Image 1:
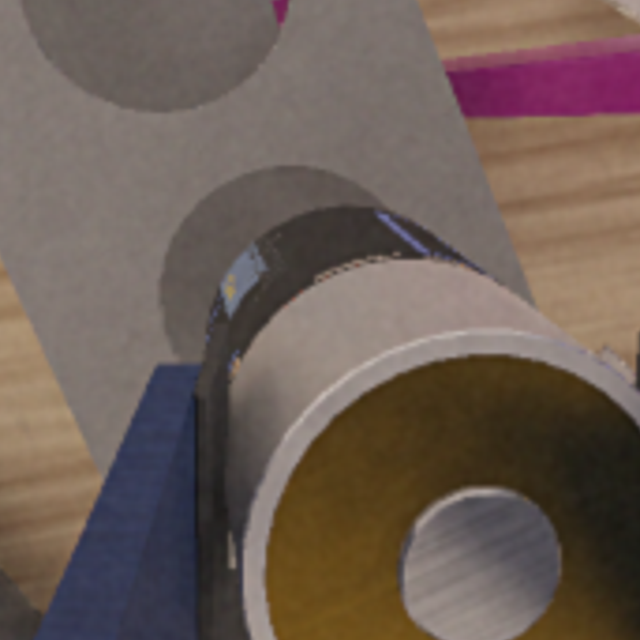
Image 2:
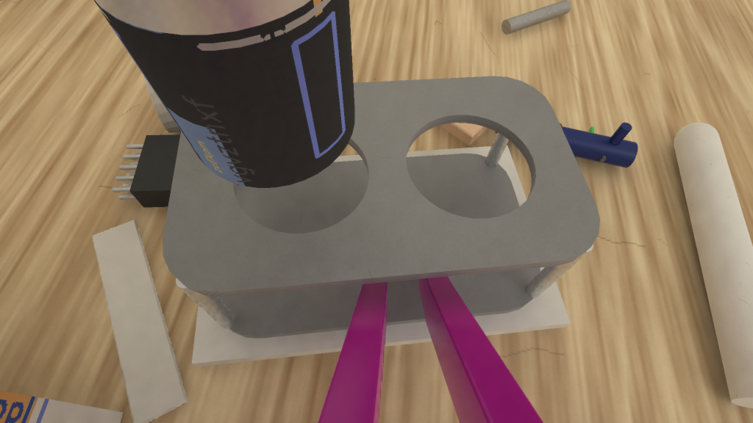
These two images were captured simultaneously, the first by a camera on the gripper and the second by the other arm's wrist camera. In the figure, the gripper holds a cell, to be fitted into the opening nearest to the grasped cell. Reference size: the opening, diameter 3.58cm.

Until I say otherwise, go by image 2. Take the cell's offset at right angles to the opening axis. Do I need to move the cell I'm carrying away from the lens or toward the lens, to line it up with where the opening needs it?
I need to move it away from the lens.

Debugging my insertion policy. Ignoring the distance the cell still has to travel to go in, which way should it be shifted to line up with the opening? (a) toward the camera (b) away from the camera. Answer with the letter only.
b

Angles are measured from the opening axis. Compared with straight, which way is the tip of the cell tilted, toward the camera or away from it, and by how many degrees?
Away from the camera, 4°

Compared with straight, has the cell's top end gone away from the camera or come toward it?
Toward

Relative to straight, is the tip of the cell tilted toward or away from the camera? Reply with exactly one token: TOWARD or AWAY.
AWAY

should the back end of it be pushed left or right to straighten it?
right

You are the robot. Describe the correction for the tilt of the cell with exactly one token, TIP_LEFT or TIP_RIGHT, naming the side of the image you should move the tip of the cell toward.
TIP_LEFT

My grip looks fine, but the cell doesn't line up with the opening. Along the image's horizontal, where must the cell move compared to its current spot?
To the right of it.

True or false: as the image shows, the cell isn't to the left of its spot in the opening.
False
